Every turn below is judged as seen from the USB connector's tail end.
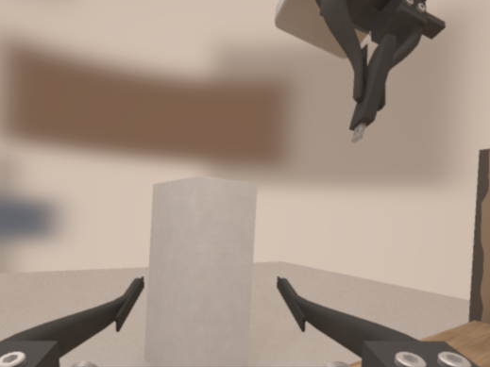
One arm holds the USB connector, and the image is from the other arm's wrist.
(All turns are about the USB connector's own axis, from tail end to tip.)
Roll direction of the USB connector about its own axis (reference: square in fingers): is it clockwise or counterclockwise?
Clockwise
